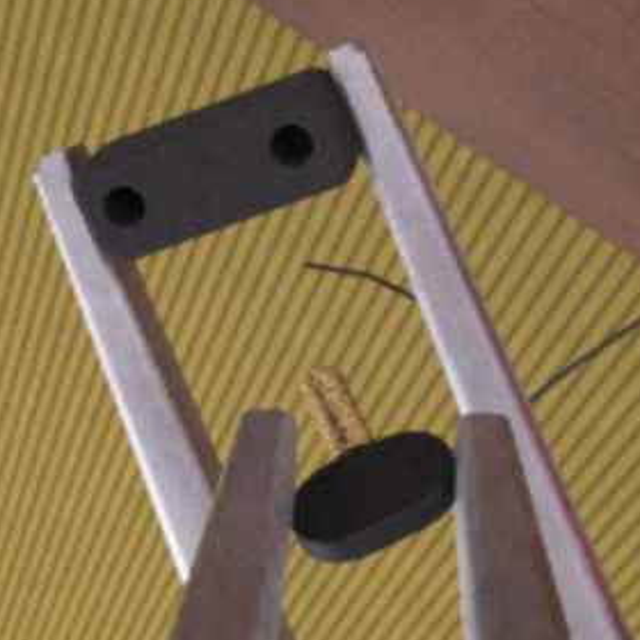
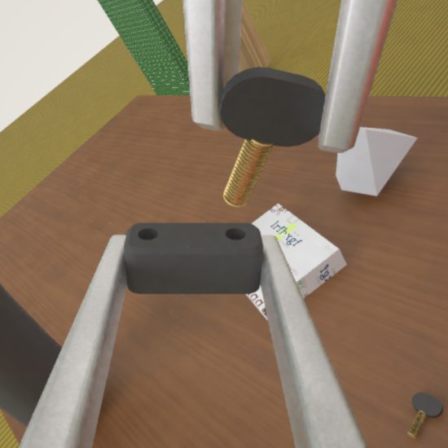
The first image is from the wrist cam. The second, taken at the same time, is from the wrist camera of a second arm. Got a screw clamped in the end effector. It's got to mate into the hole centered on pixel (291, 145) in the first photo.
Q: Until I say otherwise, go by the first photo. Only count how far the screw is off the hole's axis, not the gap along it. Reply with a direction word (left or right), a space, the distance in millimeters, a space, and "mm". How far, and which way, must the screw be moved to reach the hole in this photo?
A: left 13.9 mm
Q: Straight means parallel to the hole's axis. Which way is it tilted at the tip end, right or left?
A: left
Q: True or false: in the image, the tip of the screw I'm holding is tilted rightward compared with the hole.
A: False
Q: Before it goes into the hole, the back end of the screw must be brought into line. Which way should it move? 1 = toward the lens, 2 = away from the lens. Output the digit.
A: 1
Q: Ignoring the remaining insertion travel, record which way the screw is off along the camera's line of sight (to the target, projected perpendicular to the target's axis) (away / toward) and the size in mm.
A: Away, 23.0 mm
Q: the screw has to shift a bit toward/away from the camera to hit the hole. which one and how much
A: toward, 23.0 mm
